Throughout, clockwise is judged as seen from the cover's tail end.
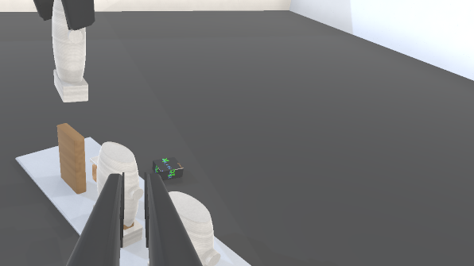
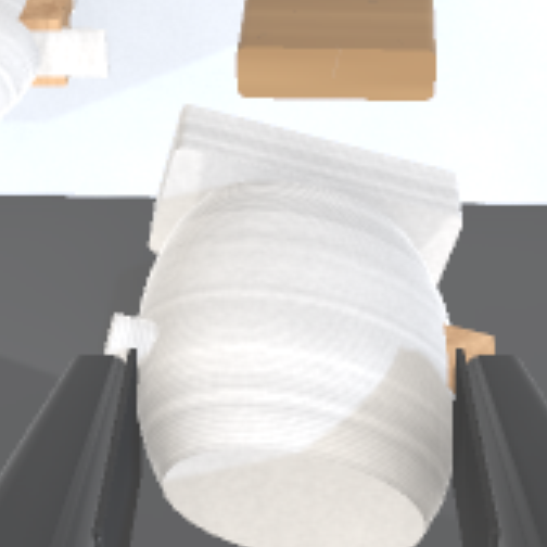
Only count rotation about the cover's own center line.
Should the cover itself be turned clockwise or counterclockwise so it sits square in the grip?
Counterclockwise
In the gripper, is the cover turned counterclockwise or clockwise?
Clockwise
